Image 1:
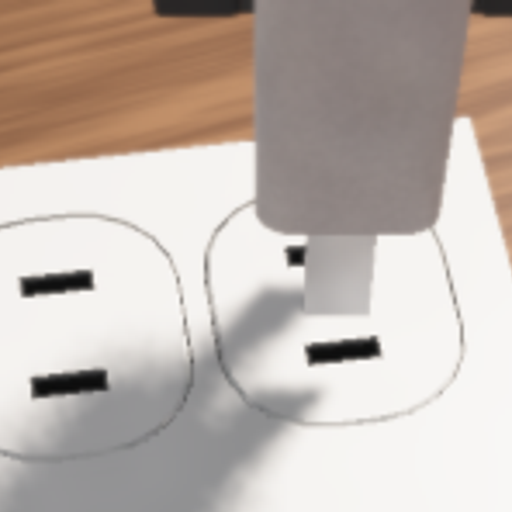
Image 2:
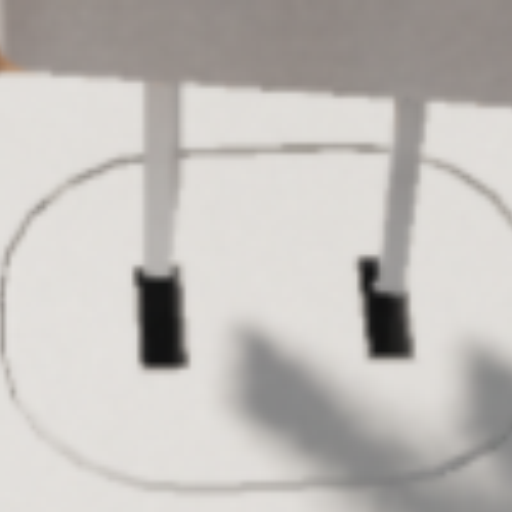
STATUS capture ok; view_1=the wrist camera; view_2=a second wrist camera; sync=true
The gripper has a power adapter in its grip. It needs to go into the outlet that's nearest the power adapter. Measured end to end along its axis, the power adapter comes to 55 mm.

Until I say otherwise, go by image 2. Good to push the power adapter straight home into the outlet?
No. Twist the power adapter 8° anticlockwise, as seen from its tail end. Then slide it straight in.
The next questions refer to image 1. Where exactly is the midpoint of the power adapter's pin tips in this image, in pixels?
(334, 262)
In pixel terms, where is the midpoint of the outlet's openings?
(332, 301)
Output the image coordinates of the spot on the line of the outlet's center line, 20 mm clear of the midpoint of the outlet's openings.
(343, 142)
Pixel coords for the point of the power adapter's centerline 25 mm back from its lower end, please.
(349, 43)
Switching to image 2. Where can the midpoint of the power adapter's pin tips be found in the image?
(277, 244)
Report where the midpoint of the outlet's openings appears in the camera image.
(273, 312)
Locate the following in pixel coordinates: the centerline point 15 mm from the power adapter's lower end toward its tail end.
(292, 24)
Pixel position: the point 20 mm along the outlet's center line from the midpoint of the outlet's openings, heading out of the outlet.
(292, 29)
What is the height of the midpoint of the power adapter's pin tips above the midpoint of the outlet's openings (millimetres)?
5.3 mm
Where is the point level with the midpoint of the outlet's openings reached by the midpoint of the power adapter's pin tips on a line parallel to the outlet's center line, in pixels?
(273, 313)
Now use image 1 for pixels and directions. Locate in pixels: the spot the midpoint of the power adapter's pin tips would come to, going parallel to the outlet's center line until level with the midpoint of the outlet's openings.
(332, 301)
